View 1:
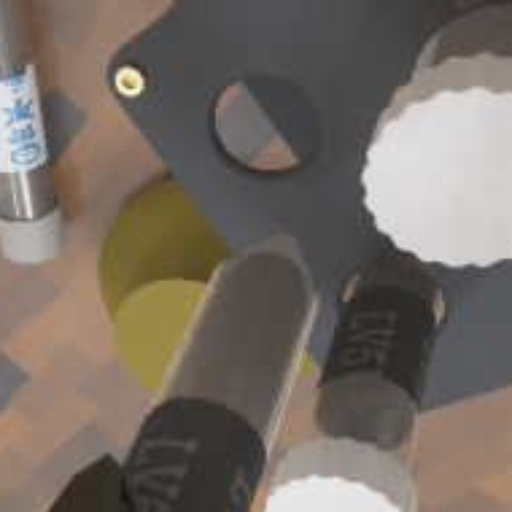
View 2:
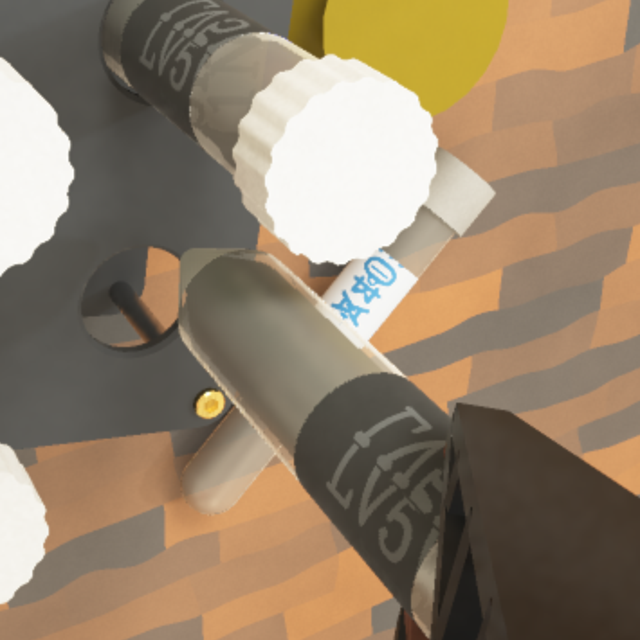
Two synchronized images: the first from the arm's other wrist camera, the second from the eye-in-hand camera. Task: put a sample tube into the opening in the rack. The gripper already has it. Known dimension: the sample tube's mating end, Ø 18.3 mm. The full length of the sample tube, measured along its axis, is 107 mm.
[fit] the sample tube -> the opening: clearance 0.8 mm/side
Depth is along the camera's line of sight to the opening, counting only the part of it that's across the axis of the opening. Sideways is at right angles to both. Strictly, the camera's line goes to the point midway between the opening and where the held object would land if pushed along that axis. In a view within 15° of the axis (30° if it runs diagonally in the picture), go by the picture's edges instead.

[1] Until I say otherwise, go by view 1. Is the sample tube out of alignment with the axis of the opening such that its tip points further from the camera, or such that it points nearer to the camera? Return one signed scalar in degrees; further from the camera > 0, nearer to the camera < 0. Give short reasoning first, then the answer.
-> If it were straight, the sample tube would be seen about 35° from end-on
It's seen about 35° from end-on
Its back end leans 35 - 35 = 0°
Final answer: 0
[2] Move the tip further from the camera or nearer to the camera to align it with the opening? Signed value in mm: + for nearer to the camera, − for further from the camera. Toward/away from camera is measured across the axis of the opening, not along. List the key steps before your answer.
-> View 1: tip at (284, 244), opening at (263, 128)
View 2: tip at (193, 261), opening at (139, 302)
Let g be the gap along the axis, d the offset away from view 1's camera, and s the offset to the right in view 1
s ≈ 11.8 mm
In view 1 it looks 16.0 mm out along the axis: 0.49 g + 0.87 d - 0.05 s = 16.0
In view 2 it looks 10.4 mm across the axis (right is positive): 1.0 d + 0.08 s = 10.4
Solving: g = 17.1 mm, d = 9.5 mm
Final answer: 9.5
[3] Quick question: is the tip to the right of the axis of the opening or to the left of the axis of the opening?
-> right
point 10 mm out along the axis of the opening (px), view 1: (250, 155)
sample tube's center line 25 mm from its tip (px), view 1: (250, 328)
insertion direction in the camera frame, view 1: [0.37, -0.66, 0.66]
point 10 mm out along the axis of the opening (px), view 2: (160, 328)
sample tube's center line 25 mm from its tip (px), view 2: (262, 334)
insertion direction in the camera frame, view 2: [-0.46, -0.47, 0.75]
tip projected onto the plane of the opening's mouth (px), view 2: (153, 219)
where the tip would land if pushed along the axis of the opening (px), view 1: (304, 195)
